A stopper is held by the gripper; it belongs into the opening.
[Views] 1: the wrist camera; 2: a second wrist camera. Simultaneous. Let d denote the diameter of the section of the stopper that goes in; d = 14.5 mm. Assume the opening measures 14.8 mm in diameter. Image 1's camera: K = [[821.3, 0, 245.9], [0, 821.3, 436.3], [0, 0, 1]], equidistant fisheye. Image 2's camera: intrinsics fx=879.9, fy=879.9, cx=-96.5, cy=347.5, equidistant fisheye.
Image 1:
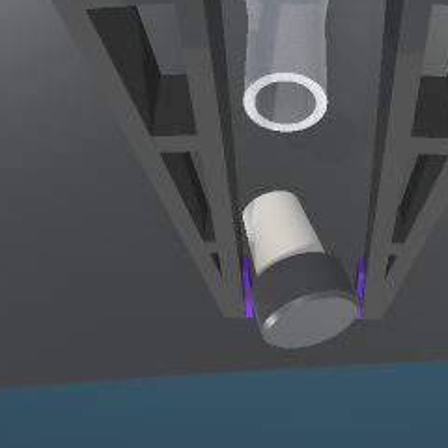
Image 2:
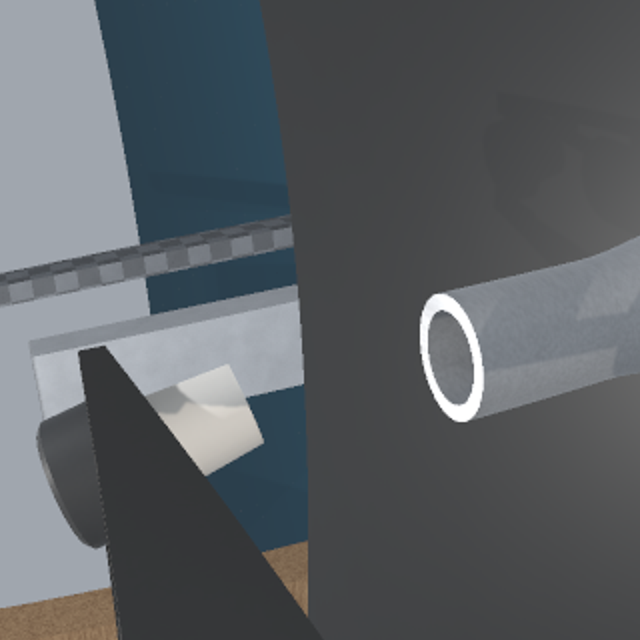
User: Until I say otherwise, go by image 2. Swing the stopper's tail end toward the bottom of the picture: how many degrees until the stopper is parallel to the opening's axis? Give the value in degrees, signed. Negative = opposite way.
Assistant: -13
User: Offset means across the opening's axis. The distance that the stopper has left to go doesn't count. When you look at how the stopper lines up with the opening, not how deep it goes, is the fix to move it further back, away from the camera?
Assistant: Yes
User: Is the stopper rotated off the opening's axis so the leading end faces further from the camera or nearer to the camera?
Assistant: Nearer
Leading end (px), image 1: (270, 209)
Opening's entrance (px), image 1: (285, 103)
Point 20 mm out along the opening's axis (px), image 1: (284, 163)
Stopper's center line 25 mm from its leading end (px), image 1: (306, 307)
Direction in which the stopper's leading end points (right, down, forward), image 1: [-0.27, -0.90, 0.35]
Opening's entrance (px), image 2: (449, 358)
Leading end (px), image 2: (246, 403)
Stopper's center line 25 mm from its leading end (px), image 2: (88, 476)
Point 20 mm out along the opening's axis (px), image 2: (336, 386)
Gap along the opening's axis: 0.0354 m
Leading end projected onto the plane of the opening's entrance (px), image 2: (459, 351)
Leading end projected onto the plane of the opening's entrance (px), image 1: (274, 95)
